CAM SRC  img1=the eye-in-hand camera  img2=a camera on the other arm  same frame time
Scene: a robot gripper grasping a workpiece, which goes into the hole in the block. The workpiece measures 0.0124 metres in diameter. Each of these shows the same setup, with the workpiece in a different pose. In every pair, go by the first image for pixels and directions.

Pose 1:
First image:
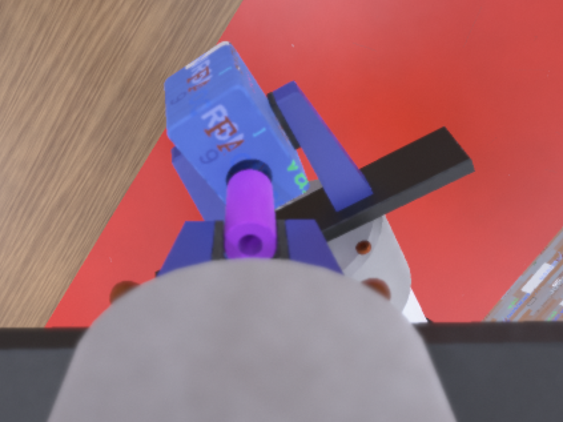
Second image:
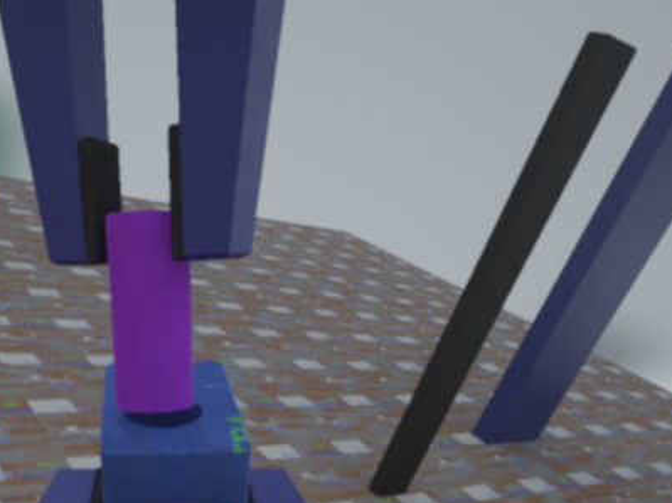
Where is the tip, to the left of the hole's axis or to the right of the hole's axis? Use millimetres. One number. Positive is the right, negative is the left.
-1
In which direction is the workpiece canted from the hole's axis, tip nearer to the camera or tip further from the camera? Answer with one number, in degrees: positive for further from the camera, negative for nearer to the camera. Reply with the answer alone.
12
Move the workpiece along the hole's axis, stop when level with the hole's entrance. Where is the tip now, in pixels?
(248, 186)
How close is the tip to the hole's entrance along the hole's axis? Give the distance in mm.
2 mm

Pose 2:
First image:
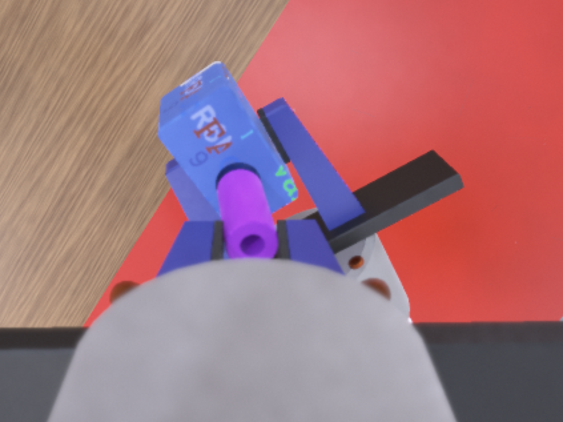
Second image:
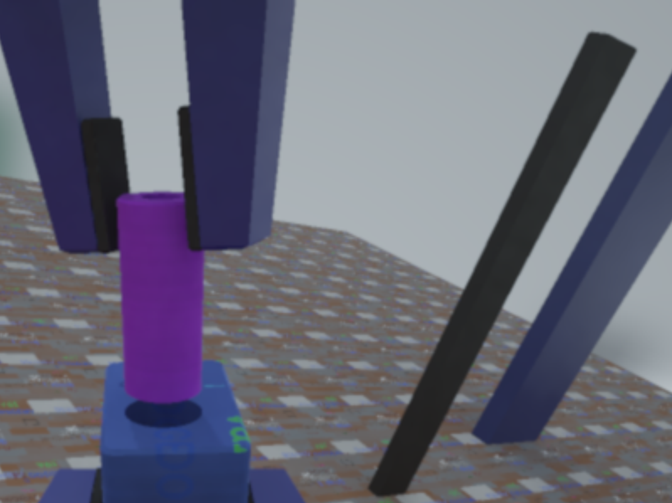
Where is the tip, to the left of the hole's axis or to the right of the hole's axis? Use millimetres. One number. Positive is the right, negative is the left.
0
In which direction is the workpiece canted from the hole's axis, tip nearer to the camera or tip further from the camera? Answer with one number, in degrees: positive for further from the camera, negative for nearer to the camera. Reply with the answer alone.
0
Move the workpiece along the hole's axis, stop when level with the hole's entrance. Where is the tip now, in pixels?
(238, 184)
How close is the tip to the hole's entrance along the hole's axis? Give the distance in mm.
4 mm
